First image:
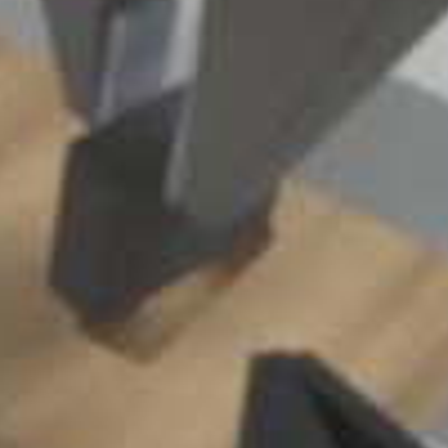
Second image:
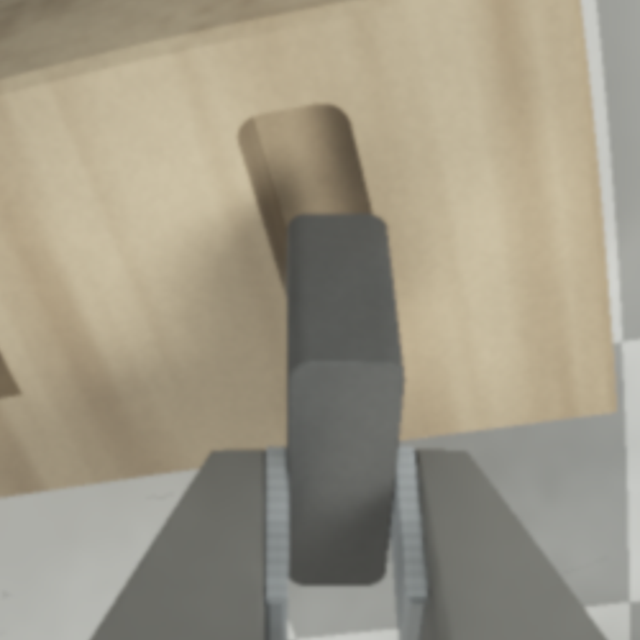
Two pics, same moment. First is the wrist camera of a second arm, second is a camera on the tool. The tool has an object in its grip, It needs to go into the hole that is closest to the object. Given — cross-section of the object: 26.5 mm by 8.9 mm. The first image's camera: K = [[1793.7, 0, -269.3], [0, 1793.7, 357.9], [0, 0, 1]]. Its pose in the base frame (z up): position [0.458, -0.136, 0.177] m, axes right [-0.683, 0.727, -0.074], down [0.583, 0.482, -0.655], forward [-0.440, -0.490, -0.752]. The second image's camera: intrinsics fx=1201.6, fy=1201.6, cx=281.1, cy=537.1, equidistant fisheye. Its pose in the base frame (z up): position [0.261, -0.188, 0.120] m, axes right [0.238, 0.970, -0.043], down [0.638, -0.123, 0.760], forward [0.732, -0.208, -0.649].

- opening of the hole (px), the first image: [177, 277]
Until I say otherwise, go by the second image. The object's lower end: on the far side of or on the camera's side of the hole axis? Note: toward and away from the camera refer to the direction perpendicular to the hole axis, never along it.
far side
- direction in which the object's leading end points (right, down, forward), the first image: [0.04, 0.63, 0.77]
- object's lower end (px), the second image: [333, 329]
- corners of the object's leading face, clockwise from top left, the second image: [287, 212], [388, 212], [373, 431], [286, 430]
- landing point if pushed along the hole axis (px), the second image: [334, 276]
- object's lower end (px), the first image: [158, 253]
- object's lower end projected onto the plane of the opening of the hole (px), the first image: [150, 305]
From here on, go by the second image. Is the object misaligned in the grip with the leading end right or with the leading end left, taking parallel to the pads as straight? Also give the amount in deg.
0°
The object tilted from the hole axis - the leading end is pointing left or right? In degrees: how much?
2° left
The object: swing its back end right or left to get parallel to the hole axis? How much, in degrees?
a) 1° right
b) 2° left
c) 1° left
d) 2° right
b
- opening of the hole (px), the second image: [321, 232]
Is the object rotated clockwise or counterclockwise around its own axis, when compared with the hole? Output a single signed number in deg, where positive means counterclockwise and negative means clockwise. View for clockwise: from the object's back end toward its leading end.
-14
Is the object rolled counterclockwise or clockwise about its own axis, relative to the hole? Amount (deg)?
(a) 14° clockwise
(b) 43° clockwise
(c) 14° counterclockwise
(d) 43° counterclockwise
a
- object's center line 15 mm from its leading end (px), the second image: [339, 439]
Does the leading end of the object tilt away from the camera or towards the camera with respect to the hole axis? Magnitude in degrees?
1° away
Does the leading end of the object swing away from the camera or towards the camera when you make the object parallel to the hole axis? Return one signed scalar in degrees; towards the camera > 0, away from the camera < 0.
1
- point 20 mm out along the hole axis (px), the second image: [317, 368]
